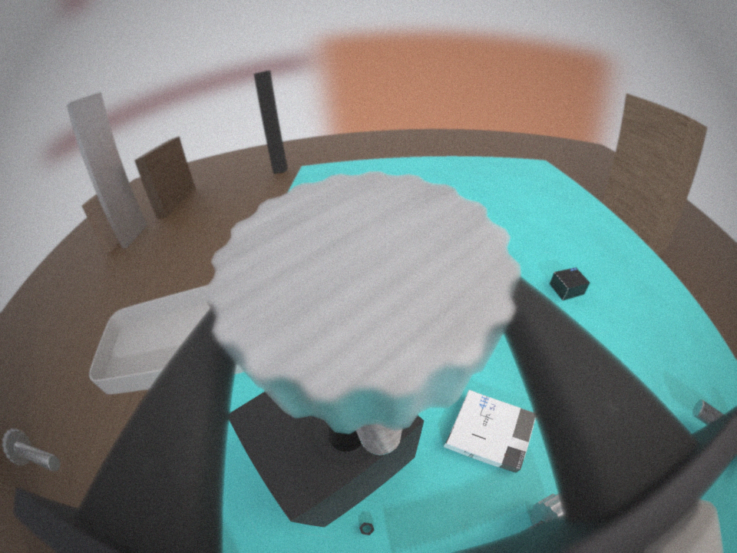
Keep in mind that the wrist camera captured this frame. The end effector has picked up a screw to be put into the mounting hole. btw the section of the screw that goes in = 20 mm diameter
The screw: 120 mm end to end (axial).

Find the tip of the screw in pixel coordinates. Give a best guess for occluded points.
(380, 436)

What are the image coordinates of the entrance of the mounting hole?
(346, 432)

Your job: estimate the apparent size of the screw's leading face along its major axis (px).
37

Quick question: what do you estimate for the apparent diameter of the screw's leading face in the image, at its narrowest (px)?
34

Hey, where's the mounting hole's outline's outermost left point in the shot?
(327, 437)

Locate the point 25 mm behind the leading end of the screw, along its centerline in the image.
(378, 423)

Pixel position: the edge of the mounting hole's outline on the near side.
(350, 450)

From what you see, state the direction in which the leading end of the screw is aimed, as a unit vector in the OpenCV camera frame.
[0.06, 0.69, 0.72]

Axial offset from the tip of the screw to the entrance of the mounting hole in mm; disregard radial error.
12 mm

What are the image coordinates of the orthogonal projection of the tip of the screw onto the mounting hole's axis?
(342, 425)

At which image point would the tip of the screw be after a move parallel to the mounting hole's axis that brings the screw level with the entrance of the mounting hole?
(381, 443)

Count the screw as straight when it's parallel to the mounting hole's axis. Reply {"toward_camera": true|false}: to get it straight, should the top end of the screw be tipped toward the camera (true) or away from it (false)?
{"toward_camera": false}

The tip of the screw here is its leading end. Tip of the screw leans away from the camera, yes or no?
Yes

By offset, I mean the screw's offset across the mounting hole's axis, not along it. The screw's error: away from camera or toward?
Toward the camera.

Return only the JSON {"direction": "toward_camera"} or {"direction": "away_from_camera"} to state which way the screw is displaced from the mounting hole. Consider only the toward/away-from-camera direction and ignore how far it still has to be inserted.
{"direction": "toward_camera"}
